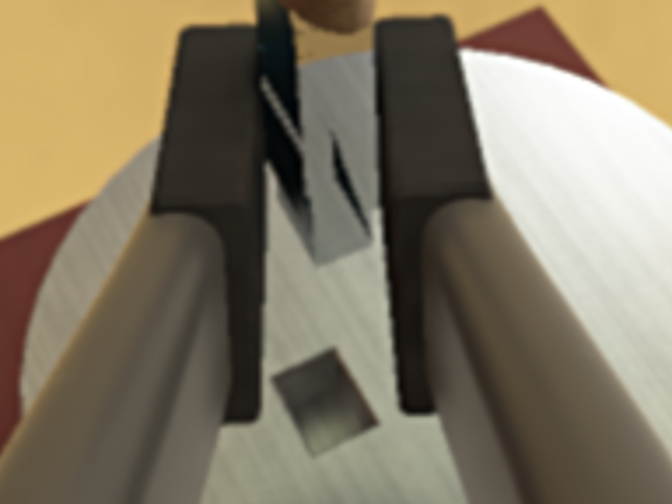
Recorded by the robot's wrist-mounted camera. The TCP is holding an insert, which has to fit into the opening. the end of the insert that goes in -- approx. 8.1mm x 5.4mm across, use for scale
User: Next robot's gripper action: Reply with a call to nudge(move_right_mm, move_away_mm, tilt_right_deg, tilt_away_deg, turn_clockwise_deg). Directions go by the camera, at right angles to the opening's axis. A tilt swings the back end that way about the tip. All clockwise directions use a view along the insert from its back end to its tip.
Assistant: nudge(-2.2, 0.0, -2, -1, -1)

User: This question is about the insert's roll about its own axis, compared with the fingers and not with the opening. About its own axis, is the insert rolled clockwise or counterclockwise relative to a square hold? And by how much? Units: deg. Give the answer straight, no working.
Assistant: 23° counterclockwise

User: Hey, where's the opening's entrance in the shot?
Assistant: [323, 400]

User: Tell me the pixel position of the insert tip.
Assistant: [325, 224]

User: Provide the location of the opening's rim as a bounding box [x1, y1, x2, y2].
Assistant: [273, 350, 375, 453]

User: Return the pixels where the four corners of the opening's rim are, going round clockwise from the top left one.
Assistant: [273, 378], [333, 350], [375, 423], [314, 453]

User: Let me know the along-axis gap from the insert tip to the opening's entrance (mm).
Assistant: 27.8

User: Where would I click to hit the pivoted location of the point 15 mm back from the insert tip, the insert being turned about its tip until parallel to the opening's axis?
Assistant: [311, 113]

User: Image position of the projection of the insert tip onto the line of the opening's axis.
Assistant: [299, 227]

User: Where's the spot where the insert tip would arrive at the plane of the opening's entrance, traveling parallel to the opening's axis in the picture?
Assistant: [346, 397]
